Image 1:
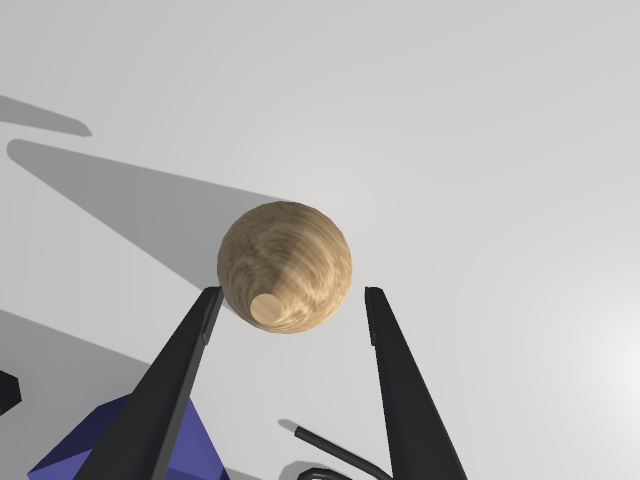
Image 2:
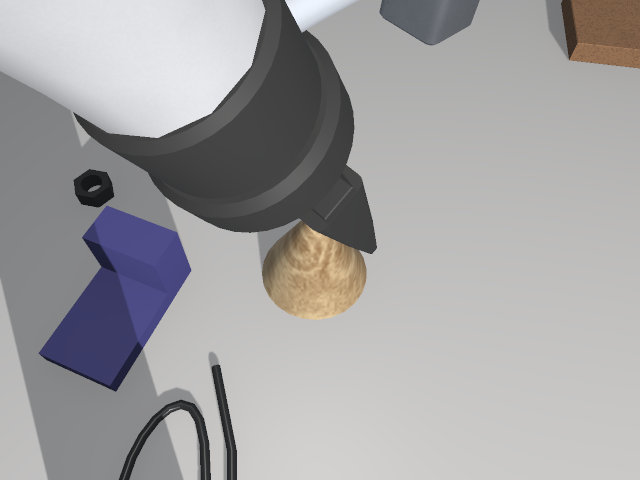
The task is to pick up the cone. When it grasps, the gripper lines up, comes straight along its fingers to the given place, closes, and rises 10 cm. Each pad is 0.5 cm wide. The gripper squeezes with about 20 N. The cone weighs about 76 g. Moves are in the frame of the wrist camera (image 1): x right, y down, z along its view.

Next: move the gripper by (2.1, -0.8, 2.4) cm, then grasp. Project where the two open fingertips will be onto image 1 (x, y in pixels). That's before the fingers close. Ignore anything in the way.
(285, 263) and (405, 264)

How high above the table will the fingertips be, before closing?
4.7 cm

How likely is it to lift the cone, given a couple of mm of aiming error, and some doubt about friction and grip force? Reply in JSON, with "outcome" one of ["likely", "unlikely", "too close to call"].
{"outcome": "unlikely"}
